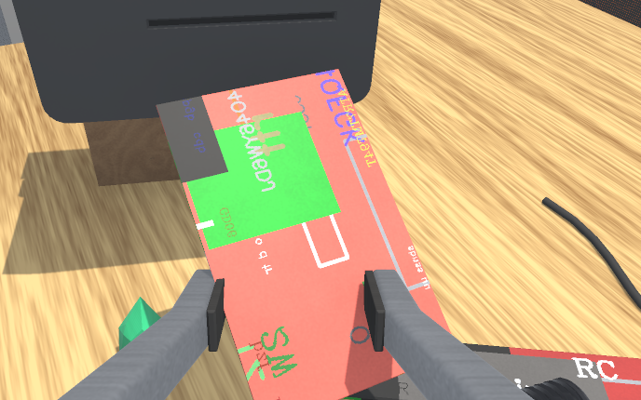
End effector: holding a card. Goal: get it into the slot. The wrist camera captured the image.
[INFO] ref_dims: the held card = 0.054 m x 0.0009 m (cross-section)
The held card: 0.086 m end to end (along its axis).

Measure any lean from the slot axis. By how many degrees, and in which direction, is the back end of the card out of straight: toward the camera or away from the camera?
34°, away from the camera
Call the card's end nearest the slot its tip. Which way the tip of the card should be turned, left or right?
It should be turned to the right.
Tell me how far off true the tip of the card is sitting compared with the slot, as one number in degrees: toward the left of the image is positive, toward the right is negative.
6°
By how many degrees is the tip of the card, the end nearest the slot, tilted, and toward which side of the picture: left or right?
6° to the left
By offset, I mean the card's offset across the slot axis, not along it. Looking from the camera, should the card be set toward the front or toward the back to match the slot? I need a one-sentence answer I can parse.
It should be set toward the front.
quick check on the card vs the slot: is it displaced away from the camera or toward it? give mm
away from the camera, 10 mm
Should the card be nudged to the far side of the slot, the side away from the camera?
No
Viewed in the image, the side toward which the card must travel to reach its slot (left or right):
Right
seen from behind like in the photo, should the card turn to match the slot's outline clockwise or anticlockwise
anticlockwise
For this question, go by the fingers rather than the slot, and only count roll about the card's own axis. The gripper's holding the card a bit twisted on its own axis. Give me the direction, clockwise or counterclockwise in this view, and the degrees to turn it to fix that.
Counterclockwise, 14°
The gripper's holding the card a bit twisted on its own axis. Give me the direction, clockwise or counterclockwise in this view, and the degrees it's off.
Clockwise, 14°
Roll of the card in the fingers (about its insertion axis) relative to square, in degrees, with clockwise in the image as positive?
14°
